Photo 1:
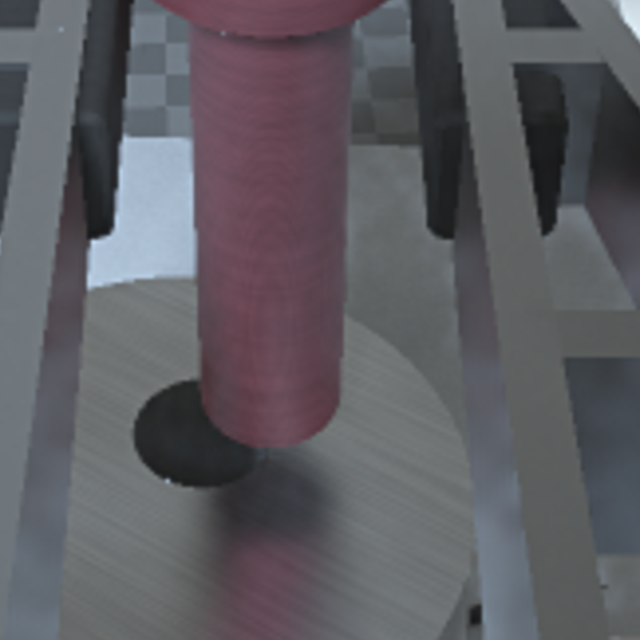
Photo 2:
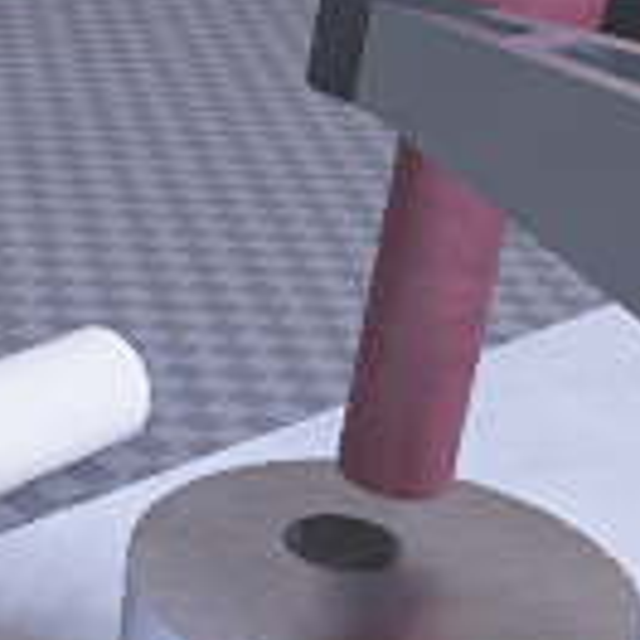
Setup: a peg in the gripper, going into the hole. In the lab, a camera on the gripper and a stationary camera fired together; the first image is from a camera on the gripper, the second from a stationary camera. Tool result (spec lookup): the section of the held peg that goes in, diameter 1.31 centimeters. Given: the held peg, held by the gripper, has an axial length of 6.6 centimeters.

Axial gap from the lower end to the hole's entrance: 7.3 mm
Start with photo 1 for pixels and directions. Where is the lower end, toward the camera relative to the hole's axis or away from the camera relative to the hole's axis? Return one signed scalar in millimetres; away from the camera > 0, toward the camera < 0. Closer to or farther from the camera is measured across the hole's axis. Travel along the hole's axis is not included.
-1.3
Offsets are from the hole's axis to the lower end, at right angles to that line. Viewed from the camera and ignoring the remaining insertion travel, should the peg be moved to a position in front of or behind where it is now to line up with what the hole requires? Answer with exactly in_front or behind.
behind
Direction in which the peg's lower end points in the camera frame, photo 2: [-0.12, 0.93, 0.35]
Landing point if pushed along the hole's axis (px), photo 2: (386, 529)
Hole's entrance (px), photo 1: (202, 431)
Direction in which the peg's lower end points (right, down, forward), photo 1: [0.00, 0.79, 0.61]
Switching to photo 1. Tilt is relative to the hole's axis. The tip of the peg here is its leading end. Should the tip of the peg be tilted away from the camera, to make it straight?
No
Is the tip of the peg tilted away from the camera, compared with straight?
Yes
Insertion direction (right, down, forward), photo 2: [-0.07, 0.95, 0.30]
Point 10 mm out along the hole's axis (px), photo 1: (201, 358)
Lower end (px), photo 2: (393, 470)
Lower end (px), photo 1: (270, 388)
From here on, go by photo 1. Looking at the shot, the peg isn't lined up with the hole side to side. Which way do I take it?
Left
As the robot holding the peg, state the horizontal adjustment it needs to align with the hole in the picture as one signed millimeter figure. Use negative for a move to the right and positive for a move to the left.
+6.5 mm
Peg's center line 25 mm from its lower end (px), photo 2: (435, 267)
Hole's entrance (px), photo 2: (343, 542)
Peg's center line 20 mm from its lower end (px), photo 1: (270, 244)
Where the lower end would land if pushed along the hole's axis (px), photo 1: (270, 441)
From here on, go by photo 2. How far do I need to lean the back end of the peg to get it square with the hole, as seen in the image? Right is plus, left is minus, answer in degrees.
-4°
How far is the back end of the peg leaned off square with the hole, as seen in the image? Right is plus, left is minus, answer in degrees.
4°
